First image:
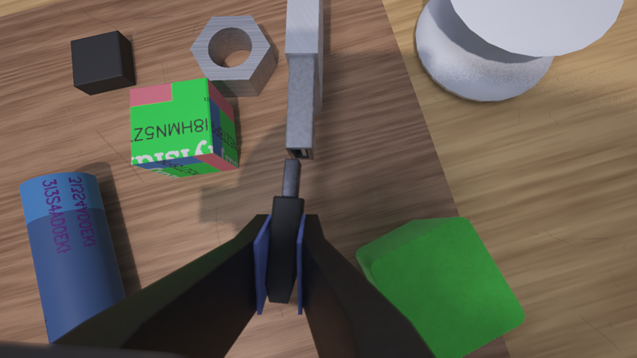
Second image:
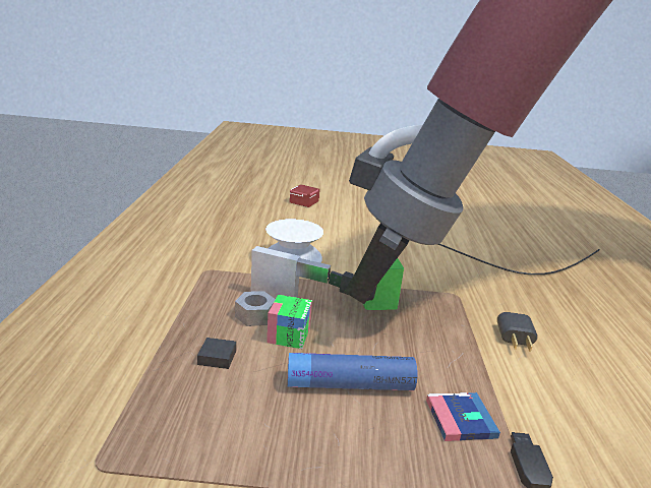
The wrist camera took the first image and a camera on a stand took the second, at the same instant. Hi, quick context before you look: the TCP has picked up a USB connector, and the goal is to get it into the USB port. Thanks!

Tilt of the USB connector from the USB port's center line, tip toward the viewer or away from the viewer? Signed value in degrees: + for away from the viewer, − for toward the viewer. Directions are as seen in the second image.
1
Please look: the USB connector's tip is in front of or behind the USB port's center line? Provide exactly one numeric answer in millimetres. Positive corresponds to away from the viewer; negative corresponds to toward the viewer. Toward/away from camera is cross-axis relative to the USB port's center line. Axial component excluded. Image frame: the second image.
-1.6
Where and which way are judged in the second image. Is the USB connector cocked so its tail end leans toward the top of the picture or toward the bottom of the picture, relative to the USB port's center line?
Down
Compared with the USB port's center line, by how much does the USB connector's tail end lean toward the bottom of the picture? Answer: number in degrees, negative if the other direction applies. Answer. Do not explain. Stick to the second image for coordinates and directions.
6
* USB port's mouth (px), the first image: (300, 154)
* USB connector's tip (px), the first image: (293, 161)
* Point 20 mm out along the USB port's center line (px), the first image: (298, 214)
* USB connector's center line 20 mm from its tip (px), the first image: (288, 221)
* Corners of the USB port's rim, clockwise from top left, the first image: (290, 148), (306, 149), (309, 158), (295, 158)
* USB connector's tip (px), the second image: (330, 277)
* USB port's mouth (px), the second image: (328, 274)
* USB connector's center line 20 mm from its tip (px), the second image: (350, 284)
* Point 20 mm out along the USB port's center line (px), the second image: (349, 279)
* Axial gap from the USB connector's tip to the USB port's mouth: 2.3 mm
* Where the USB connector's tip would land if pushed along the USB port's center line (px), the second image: (327, 276)
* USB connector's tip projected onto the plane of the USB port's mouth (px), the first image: (294, 154)
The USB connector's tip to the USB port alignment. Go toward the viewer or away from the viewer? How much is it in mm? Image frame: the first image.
1.4 mm toward
